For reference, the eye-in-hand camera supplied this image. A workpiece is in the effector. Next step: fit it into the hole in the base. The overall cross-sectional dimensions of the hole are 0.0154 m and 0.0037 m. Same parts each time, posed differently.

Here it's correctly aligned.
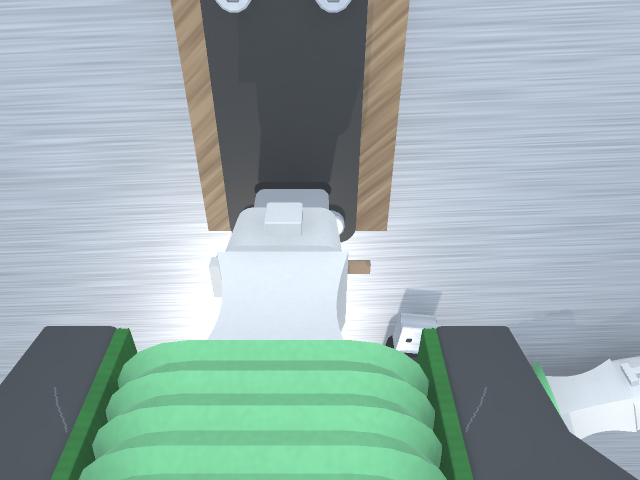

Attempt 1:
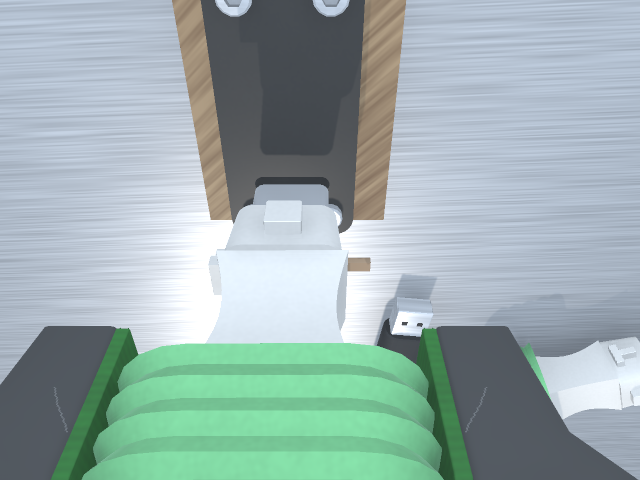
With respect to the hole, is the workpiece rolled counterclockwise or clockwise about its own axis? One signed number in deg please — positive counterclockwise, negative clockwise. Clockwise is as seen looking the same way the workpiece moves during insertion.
0.0

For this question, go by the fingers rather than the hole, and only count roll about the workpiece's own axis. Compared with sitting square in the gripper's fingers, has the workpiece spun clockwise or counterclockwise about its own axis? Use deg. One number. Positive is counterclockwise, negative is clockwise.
0.0

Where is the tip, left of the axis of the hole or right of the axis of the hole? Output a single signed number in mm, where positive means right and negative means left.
0.0

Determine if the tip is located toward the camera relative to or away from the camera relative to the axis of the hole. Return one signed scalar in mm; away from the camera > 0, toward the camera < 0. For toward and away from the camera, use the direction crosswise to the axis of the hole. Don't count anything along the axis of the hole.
-2.3
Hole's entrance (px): [292, 184]
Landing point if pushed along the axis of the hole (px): [293, 174]

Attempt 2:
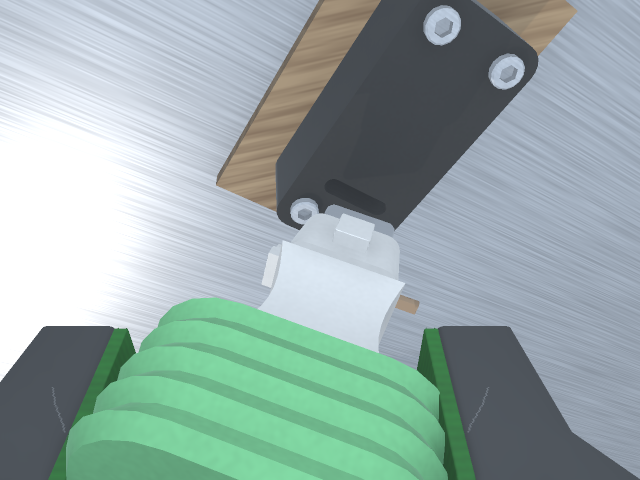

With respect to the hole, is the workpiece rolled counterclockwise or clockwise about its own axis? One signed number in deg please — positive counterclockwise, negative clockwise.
19.0

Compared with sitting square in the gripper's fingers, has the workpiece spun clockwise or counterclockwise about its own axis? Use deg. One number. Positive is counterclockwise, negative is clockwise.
-14.2

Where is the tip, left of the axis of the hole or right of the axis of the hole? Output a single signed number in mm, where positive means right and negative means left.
-0.1

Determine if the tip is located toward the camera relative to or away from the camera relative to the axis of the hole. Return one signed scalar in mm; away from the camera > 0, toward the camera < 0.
-0.1
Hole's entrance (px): [356, 197]
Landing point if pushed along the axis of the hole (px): [355, 197]

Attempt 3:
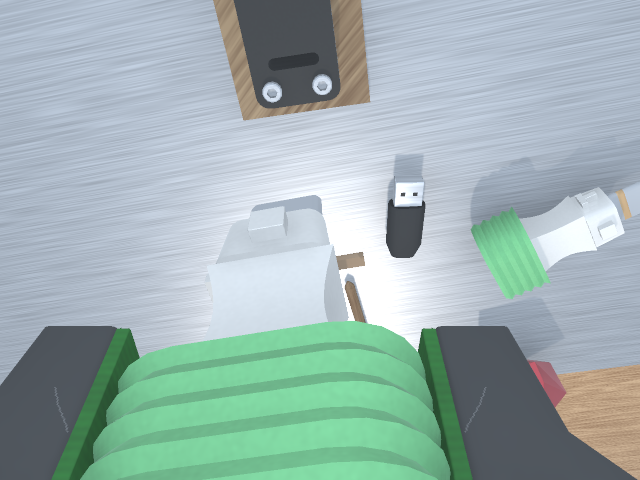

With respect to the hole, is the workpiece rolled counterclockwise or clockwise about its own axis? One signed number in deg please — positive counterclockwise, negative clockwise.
2.3

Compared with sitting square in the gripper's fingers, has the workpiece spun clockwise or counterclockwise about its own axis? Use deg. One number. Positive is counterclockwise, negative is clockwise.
10.8

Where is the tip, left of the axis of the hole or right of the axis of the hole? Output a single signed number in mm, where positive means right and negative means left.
1.9

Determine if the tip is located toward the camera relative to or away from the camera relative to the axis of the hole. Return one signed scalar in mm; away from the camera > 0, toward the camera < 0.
7.7
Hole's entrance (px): [293, 61]
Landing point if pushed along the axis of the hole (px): [297, 87]
